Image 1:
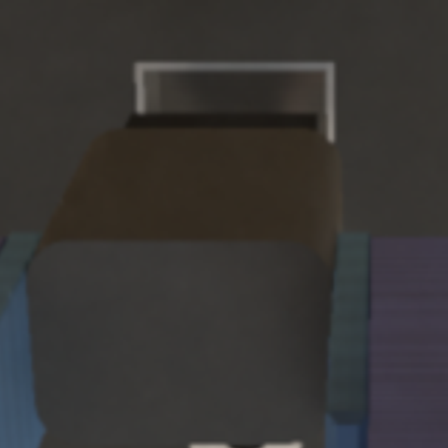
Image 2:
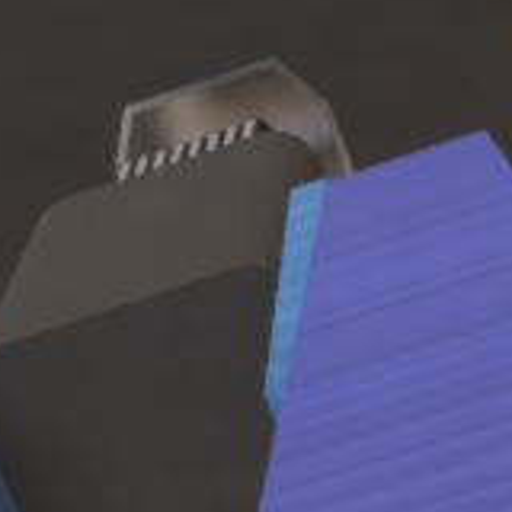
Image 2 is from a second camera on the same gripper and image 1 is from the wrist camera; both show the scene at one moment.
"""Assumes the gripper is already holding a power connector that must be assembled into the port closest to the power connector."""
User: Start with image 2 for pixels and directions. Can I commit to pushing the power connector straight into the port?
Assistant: Yes. It's lined up and straight, so guide it straight in.

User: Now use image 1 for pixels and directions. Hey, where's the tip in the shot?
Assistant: (226, 170)

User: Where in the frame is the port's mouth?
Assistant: (236, 129)

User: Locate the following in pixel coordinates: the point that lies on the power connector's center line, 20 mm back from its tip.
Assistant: (201, 269)

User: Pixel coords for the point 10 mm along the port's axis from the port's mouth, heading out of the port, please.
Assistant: (226, 169)

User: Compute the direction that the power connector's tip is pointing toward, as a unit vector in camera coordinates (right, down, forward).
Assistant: [0.00, -0.37, 0.93]

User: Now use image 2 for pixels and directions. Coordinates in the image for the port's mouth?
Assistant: (227, 156)

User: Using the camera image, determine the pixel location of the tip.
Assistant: (214, 205)

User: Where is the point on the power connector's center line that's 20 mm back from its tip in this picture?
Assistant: (185, 327)

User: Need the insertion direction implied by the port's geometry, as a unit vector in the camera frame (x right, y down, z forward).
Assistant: [0.00, -0.37, 0.93]

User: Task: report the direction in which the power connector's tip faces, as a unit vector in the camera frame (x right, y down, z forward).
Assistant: [0.00, -0.37, 0.93]

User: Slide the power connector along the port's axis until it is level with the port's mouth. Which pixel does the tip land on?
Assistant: (226, 155)

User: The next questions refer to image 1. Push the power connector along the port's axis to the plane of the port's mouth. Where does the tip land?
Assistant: (237, 130)

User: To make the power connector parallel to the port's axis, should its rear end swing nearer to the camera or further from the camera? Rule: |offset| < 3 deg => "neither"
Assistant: neither
